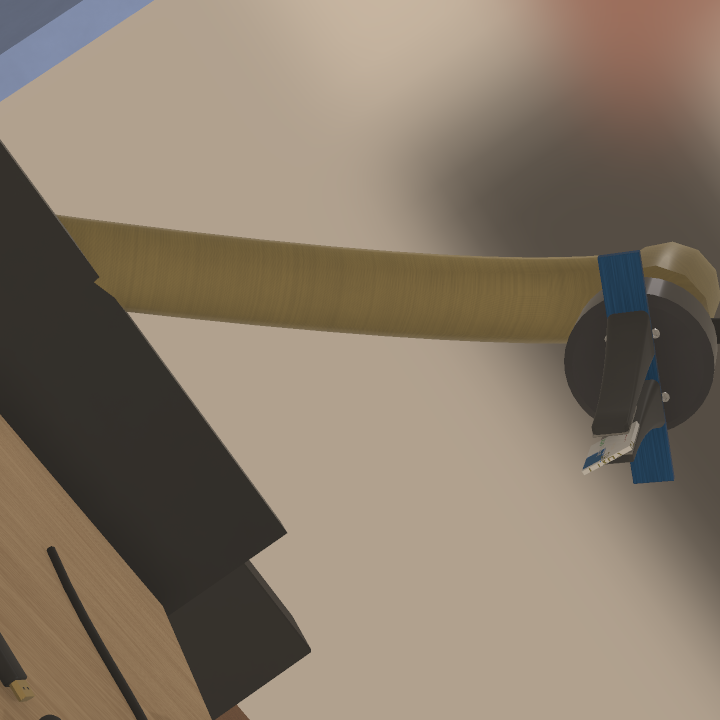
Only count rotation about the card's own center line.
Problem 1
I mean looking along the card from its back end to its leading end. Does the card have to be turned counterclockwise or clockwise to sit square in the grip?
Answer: counterclockwise
